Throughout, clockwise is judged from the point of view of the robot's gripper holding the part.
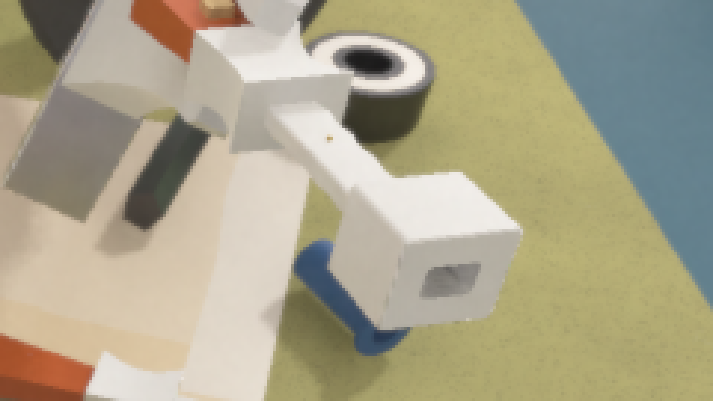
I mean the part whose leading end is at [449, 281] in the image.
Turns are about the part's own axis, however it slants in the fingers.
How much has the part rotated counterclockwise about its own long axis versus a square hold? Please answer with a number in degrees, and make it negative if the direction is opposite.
-23
